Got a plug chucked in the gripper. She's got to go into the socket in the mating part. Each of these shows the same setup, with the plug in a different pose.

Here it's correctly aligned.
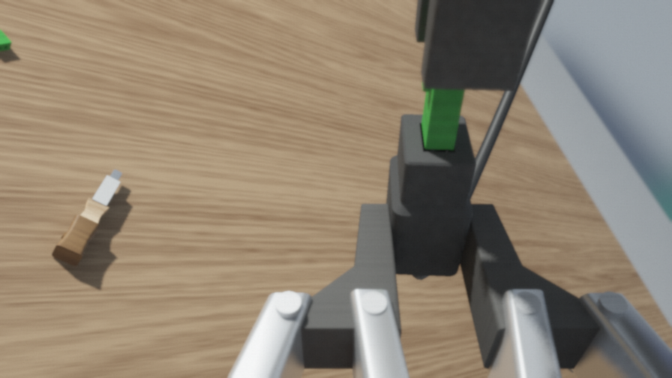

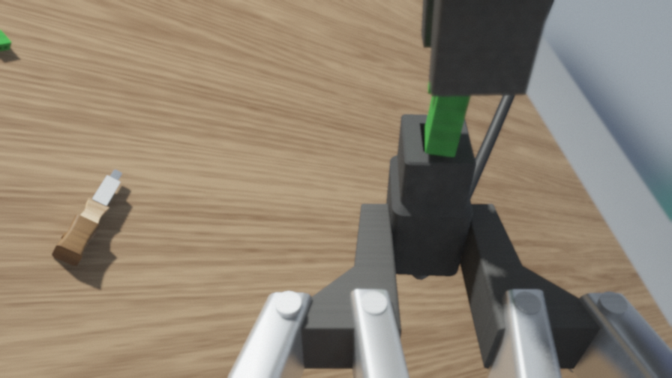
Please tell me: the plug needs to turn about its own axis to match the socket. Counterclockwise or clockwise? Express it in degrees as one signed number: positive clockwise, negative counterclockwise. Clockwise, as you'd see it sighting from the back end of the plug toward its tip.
-5
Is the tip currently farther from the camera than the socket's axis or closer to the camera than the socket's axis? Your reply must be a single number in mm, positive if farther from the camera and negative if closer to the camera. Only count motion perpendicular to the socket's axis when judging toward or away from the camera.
-3.3
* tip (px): [439, 142]
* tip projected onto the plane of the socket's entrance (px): [438, 147]

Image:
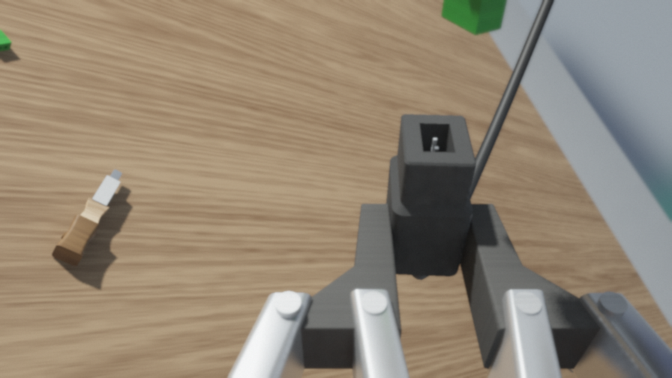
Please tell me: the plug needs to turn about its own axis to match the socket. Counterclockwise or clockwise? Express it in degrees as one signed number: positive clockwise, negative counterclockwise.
31
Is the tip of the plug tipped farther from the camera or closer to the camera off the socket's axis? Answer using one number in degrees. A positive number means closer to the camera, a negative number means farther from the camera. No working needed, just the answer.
2
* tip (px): [470, 23]
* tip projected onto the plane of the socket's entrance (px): [449, 137]

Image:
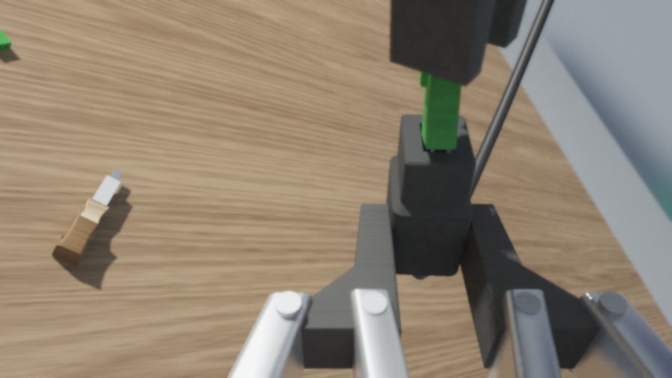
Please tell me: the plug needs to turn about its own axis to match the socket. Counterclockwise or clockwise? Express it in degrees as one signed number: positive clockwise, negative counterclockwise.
-1
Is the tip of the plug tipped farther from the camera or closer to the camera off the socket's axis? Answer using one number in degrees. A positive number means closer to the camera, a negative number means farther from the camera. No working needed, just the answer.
19
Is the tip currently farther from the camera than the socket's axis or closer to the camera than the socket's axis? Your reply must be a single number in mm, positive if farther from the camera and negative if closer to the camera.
-4.0
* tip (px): [437, 142]
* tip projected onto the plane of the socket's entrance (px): [436, 149]

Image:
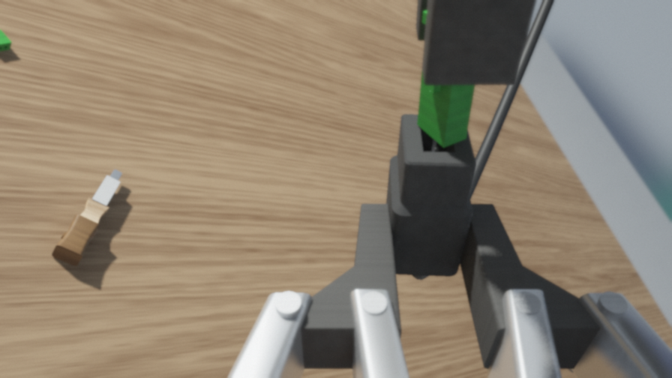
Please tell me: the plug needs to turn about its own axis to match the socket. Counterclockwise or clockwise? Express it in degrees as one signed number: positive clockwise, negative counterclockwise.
31
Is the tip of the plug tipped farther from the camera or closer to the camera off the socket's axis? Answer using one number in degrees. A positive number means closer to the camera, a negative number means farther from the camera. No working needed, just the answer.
-1
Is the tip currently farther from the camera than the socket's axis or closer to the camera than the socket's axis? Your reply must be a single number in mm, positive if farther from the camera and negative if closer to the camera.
1.4
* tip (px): [440, 132]
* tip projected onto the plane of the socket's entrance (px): [440, 133]

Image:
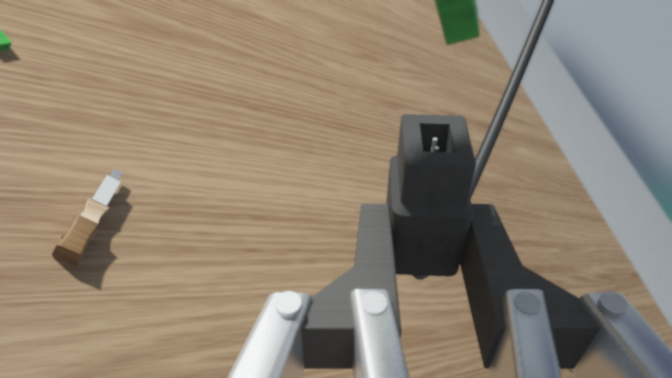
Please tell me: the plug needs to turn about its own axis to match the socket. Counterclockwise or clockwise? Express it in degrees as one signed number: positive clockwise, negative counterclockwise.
-7
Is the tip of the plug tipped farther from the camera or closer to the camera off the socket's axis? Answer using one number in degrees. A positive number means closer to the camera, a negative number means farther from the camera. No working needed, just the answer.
-6
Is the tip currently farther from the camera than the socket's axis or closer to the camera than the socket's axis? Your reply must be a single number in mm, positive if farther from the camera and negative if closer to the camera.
-0.3
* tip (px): [462, 29]
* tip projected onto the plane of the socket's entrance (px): [443, 139]

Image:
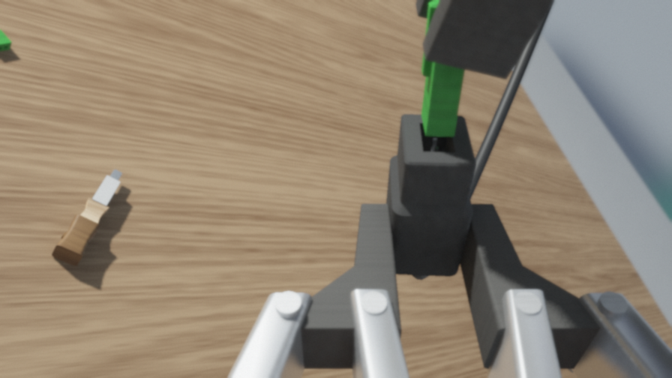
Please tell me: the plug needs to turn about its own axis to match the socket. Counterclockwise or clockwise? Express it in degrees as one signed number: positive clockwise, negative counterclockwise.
1
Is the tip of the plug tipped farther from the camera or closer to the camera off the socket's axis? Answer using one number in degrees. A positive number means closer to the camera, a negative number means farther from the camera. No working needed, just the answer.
7
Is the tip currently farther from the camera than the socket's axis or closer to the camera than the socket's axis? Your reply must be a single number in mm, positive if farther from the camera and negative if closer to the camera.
1.5
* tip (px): [436, 126]
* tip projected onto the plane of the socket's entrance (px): [435, 132]

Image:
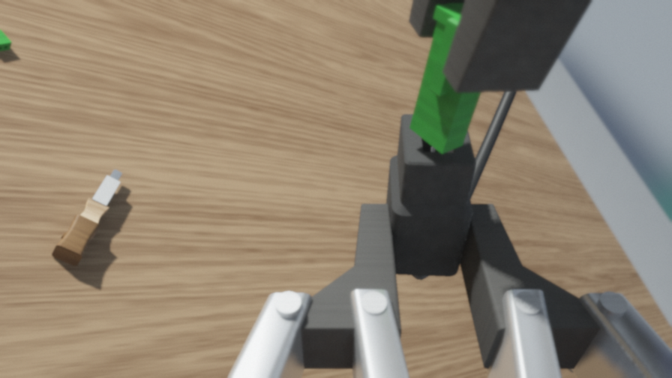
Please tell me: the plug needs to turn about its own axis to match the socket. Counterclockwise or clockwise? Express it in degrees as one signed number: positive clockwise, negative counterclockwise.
39
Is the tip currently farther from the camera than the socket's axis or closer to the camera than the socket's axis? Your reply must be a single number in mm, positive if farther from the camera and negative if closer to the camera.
-4.8
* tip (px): [435, 137]
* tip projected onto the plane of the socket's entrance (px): [433, 151]
